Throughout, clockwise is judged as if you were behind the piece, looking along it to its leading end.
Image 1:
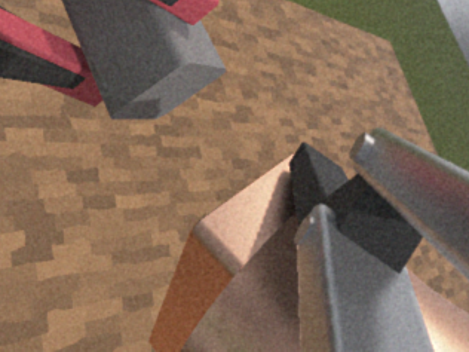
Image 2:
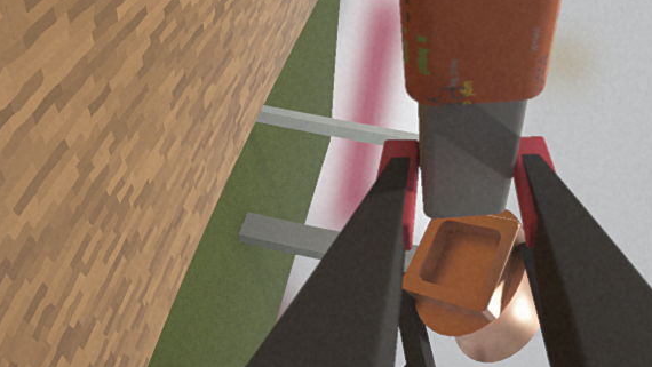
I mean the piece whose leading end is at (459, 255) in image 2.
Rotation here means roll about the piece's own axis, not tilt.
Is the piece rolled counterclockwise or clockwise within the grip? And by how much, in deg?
29° counterclockwise

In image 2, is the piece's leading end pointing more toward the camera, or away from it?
Toward
